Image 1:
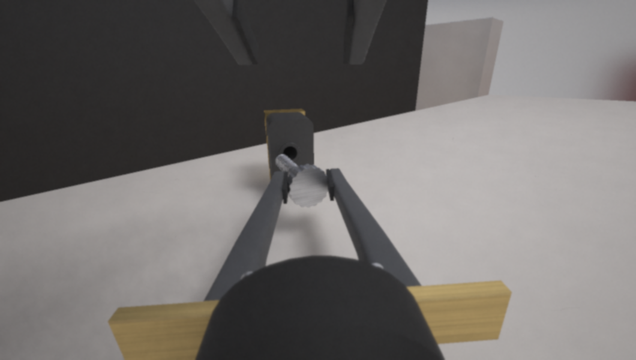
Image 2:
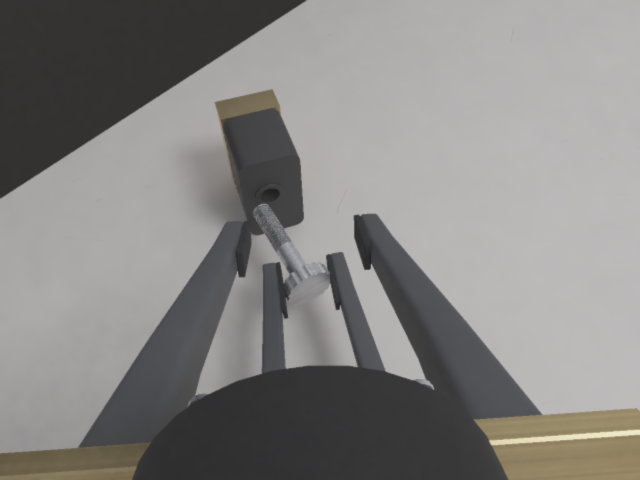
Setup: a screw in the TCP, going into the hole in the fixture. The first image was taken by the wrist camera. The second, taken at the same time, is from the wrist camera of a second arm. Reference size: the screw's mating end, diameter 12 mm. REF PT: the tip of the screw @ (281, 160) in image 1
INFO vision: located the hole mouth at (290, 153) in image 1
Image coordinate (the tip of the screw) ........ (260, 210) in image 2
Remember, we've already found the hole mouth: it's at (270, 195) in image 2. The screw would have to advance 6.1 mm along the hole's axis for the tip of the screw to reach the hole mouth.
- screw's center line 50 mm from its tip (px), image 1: (301, 179)
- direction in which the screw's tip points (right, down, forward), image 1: [-0.39, -0.34, 0.86]
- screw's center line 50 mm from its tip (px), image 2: (296, 267)
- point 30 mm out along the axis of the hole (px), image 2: (283, 230)
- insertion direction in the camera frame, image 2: [-0.32, -0.77, 0.55]
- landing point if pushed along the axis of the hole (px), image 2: (258, 203)
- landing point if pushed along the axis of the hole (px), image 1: (281, 158)

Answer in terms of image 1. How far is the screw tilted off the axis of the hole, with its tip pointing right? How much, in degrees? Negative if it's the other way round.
-10

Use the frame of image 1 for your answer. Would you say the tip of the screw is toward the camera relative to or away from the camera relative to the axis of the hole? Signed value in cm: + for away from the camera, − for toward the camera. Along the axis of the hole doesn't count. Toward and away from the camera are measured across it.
0.17

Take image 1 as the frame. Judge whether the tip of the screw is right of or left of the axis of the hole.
left

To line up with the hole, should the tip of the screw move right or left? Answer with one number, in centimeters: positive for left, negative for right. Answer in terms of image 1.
-0.93

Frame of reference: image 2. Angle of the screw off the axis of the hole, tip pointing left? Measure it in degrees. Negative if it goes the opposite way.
10

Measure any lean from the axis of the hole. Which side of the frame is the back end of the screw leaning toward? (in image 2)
Right
